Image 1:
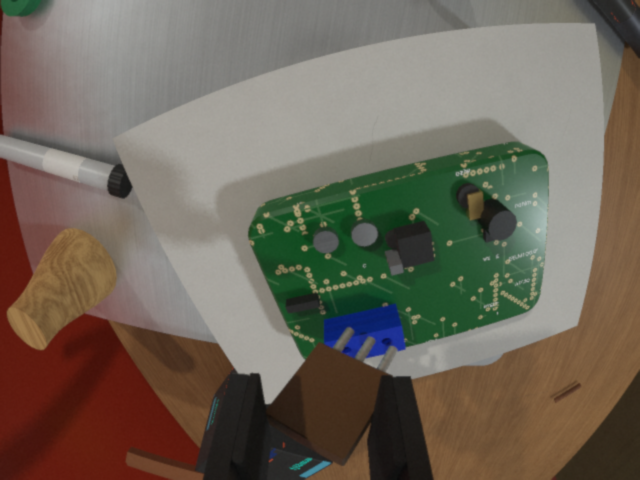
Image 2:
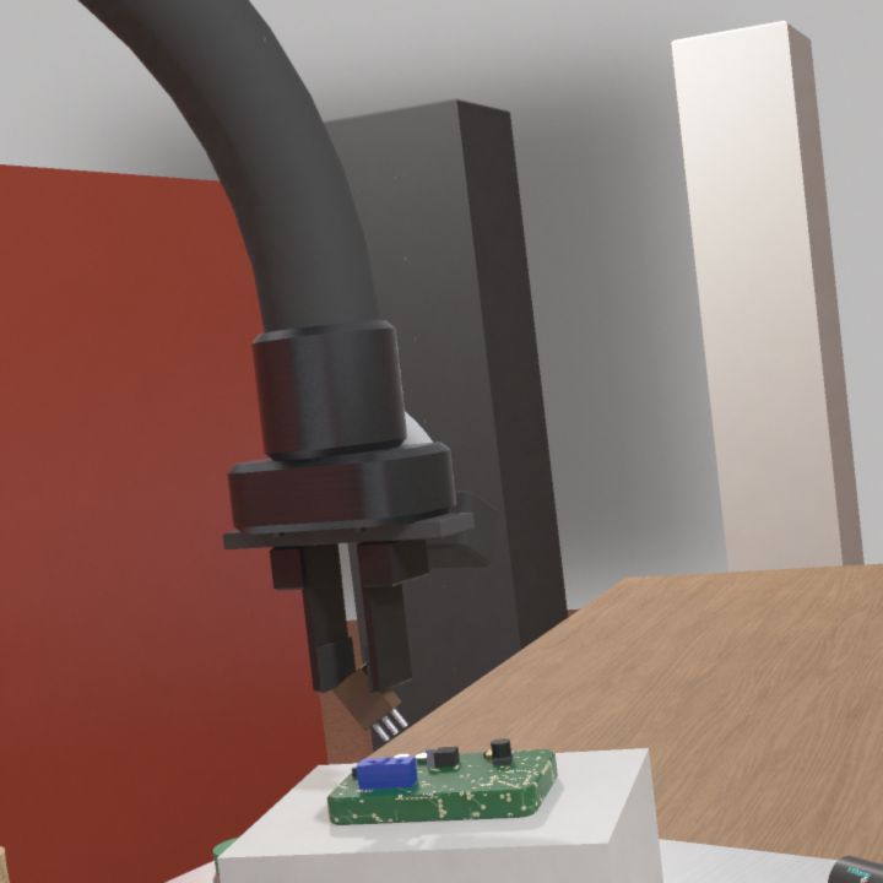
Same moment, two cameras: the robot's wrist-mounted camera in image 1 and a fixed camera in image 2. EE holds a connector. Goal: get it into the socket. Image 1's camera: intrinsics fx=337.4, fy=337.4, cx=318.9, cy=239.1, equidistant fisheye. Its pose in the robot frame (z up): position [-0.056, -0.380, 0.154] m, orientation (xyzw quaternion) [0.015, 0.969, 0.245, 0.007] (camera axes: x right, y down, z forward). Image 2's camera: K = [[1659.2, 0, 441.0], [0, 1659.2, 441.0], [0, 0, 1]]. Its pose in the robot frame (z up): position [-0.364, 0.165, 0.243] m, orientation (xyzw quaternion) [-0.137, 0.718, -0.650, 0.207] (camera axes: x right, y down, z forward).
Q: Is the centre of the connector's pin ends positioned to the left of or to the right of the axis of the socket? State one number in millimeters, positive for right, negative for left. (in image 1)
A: 1.4
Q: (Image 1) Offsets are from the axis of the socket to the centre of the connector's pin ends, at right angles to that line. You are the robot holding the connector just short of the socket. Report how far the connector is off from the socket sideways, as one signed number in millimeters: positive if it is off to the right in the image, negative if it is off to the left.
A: +1.4 mm
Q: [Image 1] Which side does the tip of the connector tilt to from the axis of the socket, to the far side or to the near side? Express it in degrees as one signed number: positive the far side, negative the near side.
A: -4
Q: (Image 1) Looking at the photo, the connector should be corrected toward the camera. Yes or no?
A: No
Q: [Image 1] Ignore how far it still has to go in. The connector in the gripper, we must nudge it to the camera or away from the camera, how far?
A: Away from the camera, 9.6 mm.
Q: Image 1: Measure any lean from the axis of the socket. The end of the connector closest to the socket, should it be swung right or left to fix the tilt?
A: It should be swung left.
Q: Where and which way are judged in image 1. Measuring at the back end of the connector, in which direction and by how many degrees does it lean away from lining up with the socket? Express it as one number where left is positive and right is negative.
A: +33°
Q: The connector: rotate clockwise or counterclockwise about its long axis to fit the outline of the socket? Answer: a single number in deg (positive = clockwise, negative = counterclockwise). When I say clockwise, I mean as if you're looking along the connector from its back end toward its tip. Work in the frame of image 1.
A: -16
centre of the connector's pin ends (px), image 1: (371, 339)
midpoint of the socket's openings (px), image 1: (366, 346)
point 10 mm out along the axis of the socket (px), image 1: (370, 378)
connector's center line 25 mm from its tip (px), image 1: (306, 437)
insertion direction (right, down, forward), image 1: [0.01, -0.48, 0.88]
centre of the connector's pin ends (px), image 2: (396, 733)
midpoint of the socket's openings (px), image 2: (385, 761)
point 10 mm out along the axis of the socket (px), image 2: (382, 732)
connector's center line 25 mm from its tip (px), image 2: (351, 677)
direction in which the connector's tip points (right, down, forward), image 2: [0.63, 0.77, -0.07]
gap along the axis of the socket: 7.2 mm
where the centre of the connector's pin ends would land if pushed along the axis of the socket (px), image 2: (398, 753)
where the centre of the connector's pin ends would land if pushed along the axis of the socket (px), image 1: (367, 317)
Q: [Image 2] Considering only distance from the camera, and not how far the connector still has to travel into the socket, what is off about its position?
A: It is too far from the camera
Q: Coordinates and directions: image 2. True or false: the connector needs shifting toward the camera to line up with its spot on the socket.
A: True
